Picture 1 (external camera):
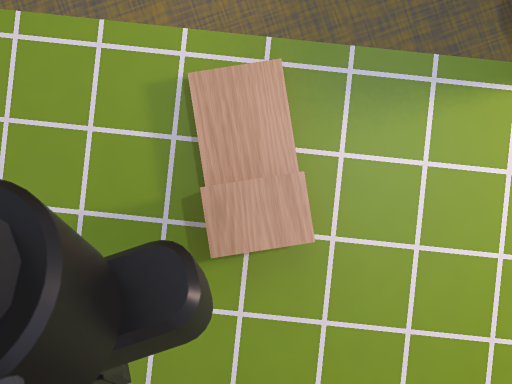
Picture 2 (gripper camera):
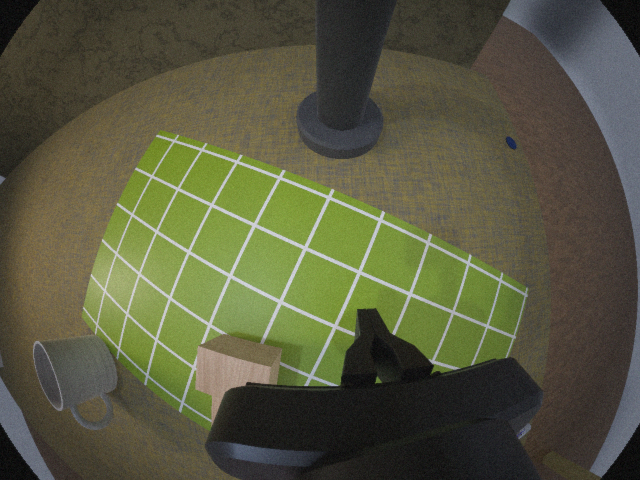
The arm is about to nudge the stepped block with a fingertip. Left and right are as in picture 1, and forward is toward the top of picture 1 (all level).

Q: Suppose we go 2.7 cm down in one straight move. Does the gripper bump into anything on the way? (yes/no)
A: no
